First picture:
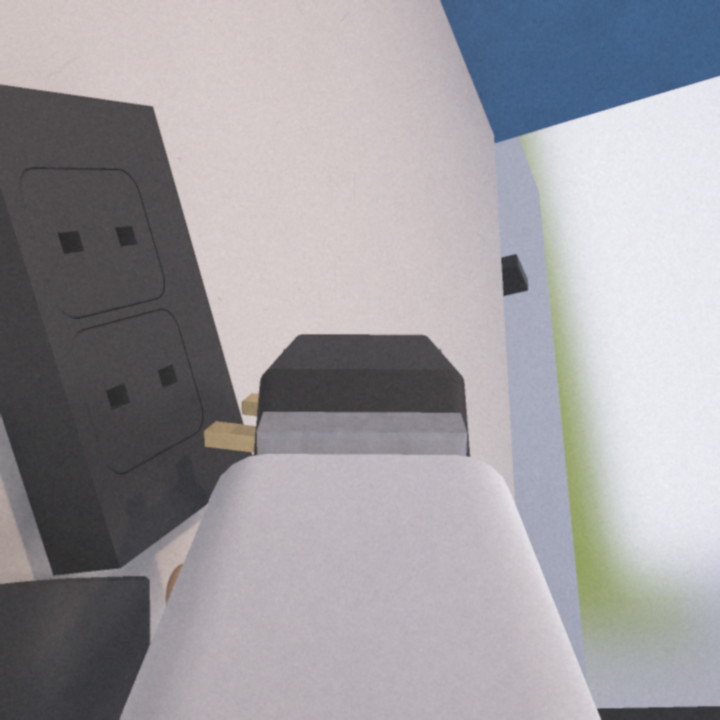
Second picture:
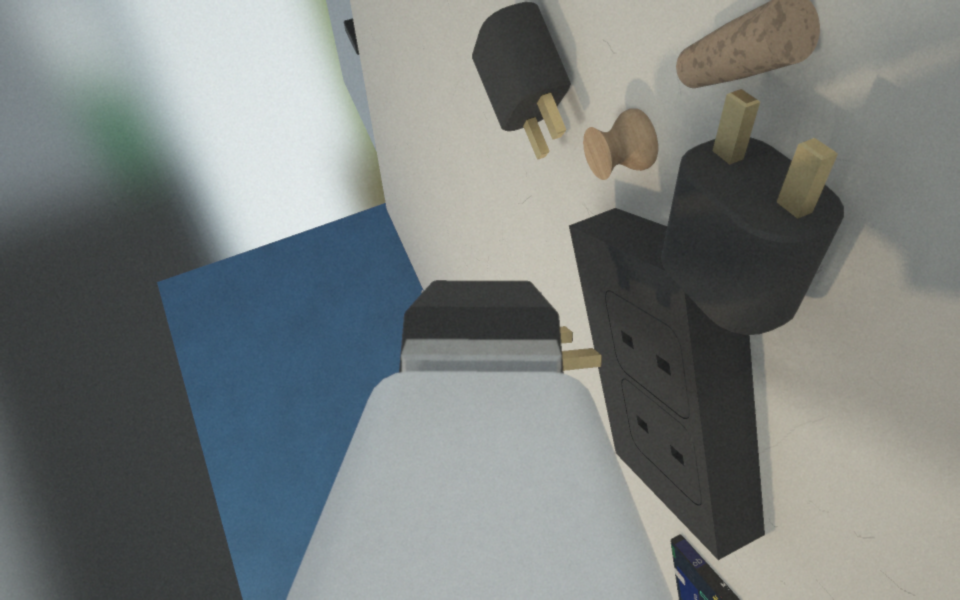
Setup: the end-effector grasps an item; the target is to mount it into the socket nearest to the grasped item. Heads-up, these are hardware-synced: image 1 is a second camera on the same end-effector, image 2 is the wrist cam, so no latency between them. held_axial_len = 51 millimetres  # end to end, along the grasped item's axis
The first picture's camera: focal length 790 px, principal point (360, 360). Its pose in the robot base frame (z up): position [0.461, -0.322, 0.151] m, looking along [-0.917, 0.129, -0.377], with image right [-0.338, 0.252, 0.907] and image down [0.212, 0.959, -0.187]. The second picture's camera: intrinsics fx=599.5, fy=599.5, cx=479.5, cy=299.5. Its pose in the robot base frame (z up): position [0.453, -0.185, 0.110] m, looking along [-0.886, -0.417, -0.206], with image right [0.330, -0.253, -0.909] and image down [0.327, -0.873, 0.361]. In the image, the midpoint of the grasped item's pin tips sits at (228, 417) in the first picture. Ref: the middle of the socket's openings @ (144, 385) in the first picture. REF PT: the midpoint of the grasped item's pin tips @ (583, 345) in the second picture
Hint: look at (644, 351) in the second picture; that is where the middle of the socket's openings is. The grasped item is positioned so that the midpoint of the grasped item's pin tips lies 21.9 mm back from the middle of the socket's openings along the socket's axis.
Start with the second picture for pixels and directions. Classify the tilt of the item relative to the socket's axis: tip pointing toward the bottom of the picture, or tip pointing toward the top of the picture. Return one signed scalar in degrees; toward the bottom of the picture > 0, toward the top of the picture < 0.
16
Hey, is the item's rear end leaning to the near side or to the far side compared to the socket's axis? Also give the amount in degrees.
Near side, 6 deg
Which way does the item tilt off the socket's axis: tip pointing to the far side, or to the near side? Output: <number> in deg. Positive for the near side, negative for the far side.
-6
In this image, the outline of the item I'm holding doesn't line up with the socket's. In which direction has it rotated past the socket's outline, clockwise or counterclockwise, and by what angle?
Counterclockwise, 4°.
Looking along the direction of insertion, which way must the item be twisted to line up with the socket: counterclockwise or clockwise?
clockwise
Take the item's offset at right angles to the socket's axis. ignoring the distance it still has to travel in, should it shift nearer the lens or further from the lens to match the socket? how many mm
further from the lens, 7.0 mm
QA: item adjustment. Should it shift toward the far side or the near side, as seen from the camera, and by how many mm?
Far side, 7.0 mm
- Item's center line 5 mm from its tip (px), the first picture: (246, 419)
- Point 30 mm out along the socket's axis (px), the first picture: (241, 364)
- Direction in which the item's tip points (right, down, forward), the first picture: [-0.96, -0.08, 0.26]
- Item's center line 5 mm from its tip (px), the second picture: (569, 346)
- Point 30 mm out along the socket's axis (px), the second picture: (569, 385)
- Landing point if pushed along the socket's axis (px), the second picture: (639, 320)
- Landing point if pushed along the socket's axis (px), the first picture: (158, 431)
